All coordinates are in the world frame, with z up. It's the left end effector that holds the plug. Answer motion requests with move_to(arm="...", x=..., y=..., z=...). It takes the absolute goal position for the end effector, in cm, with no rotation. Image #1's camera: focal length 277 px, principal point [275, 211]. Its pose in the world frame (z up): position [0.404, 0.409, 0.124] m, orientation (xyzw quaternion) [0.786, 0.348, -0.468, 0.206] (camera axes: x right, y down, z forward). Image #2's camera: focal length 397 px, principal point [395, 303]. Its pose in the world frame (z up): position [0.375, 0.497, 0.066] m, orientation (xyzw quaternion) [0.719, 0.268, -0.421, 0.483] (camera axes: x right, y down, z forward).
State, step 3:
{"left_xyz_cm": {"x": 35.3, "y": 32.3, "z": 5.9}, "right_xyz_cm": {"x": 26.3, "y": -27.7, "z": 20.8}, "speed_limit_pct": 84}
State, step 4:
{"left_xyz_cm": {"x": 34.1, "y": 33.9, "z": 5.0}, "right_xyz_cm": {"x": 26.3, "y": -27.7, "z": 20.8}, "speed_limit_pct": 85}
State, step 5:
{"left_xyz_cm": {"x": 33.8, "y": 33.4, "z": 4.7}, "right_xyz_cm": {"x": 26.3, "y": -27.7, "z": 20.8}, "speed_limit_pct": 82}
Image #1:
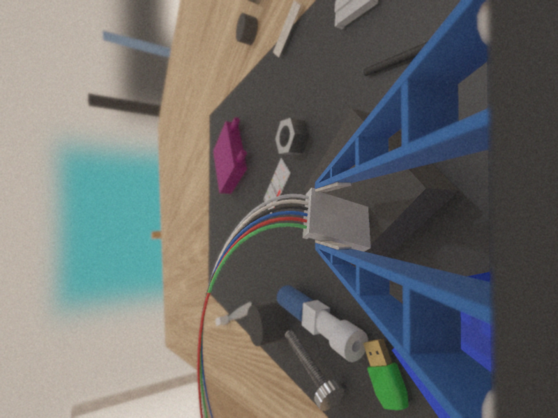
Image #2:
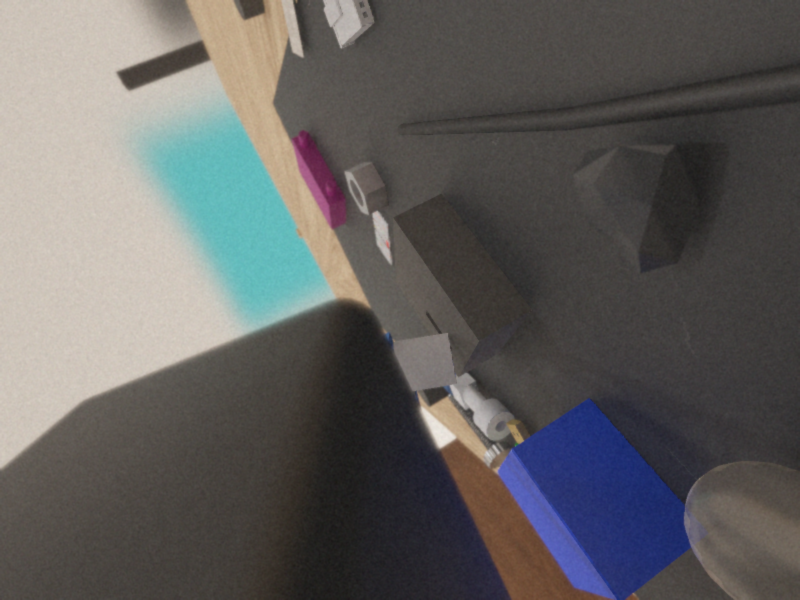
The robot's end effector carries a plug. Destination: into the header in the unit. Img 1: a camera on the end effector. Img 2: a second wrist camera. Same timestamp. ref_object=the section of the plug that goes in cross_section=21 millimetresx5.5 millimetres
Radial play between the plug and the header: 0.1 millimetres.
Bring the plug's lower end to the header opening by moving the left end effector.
move_to(arm="left", x=32.3, y=32.6, z=4.3)
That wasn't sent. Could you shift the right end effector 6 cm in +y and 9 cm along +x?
move_to(arm="right", x=35.3, y=-21.7, z=20.8)
